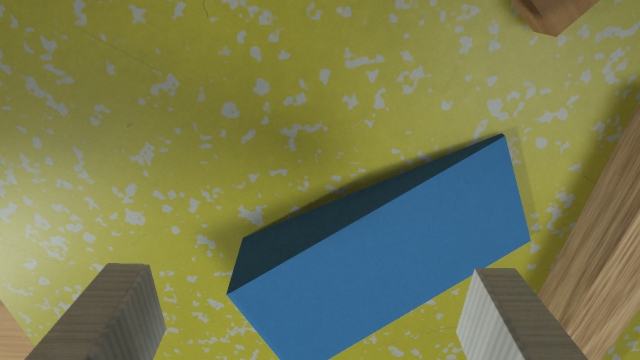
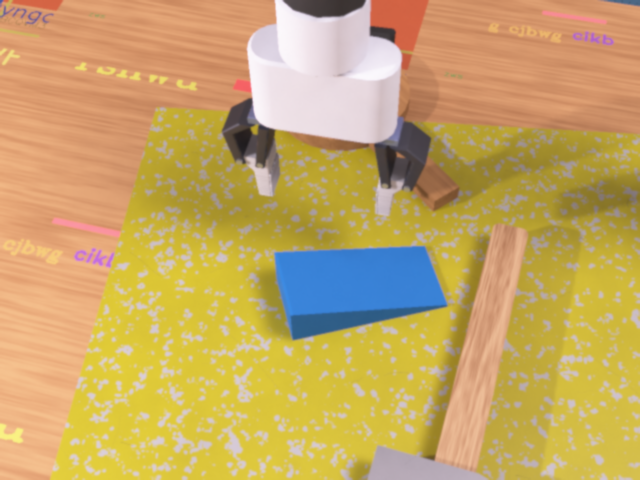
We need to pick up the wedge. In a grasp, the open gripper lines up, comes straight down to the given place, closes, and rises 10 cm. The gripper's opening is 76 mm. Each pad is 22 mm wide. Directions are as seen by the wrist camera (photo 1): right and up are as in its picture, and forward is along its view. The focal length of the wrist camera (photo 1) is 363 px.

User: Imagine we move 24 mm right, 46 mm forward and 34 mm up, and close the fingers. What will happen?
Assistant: It slips out of the fingers as they lift.

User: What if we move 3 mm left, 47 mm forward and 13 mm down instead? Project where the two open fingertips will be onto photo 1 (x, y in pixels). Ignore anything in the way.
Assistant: (207, 291) and (407, 293)

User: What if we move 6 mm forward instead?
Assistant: (168, 290) and (455, 293)
